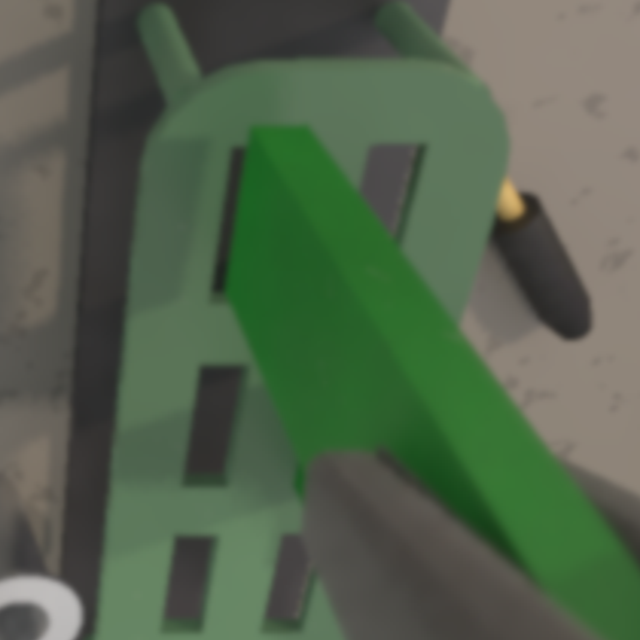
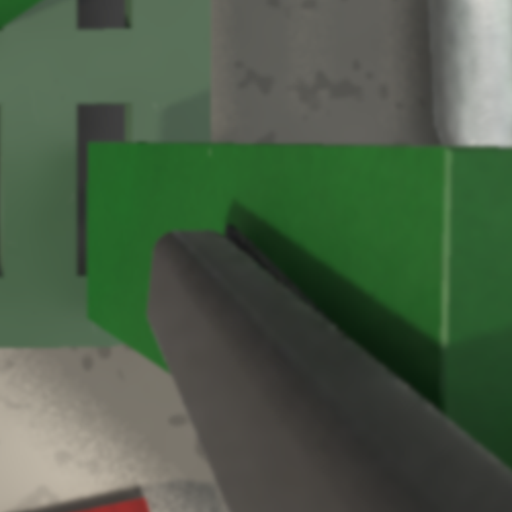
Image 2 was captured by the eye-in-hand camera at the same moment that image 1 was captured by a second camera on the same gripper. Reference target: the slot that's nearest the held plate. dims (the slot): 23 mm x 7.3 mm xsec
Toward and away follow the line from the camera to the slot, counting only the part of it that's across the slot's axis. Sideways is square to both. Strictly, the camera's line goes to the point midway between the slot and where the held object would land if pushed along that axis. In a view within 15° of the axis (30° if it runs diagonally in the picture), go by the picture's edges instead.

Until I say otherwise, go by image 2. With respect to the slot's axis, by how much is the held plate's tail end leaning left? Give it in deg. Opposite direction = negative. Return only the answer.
+1
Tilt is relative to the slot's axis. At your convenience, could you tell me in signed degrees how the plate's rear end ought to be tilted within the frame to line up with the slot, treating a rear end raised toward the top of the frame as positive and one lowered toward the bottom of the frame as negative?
+2°
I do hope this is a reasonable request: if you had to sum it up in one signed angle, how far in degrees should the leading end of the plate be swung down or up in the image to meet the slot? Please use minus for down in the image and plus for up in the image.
-2°
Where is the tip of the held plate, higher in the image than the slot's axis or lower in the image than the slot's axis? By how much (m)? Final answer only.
Lower, 0.005 m
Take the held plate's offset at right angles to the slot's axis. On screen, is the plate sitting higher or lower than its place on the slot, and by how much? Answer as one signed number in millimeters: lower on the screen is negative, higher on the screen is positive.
-5 mm
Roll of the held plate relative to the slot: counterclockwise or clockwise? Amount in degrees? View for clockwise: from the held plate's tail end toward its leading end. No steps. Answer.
0°
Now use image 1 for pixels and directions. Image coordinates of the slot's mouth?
[247, 228]
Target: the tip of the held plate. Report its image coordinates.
[264, 212]
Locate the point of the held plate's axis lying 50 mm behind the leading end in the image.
[402, 457]
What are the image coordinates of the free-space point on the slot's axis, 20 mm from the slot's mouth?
[282, 310]
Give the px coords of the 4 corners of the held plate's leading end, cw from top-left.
[249, 124], [307, 123], [277, 292], [224, 293]
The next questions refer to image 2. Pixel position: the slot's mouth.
[104, 189]
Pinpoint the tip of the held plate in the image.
[113, 230]
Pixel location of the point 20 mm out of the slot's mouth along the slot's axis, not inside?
[149, 191]
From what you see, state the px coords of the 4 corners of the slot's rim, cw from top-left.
[76, 103], [131, 102], [132, 276], [77, 276]
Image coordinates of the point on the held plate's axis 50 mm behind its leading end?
[257, 275]
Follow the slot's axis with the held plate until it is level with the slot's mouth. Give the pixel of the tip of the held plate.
[102, 228]
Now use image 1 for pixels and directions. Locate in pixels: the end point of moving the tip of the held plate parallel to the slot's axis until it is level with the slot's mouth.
[254, 192]
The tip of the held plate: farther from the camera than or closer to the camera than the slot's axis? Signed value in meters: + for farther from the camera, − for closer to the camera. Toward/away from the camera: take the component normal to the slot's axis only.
-0.004
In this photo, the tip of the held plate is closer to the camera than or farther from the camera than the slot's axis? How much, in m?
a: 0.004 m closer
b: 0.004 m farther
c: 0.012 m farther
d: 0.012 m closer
a
